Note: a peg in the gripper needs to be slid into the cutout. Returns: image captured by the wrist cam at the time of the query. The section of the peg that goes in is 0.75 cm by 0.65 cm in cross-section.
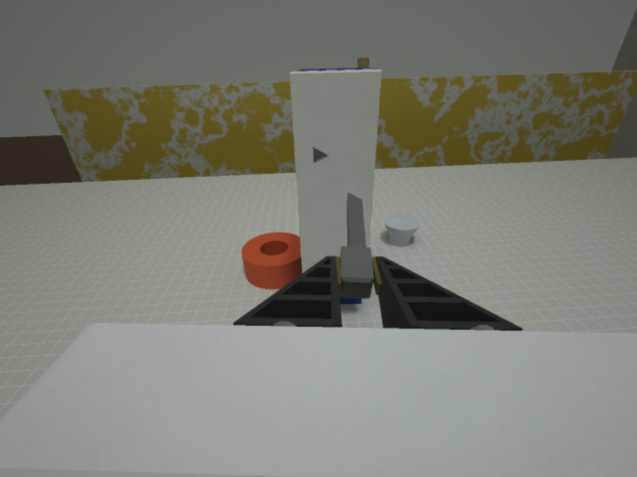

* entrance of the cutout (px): (318, 155)
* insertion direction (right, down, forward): [0.03, -0.50, 0.86]
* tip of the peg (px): (352, 199)
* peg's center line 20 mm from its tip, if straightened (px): (355, 219)
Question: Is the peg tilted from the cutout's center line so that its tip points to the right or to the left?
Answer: right
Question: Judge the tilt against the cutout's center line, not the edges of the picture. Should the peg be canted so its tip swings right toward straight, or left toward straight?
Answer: Left
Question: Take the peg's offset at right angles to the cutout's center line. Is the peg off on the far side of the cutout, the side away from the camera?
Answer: Yes
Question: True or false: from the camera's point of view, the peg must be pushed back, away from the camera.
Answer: False
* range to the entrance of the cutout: 13.9 cm
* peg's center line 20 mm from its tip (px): (353, 229)
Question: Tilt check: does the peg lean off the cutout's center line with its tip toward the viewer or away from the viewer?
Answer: toward
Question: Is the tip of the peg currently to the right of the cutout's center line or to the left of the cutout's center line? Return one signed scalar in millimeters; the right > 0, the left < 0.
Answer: 13.9
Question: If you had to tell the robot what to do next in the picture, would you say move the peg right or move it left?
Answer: I'd say move it left.
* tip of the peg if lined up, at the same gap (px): (317, 163)
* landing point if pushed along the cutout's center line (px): (350, 189)
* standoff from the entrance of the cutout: 10.7 mm
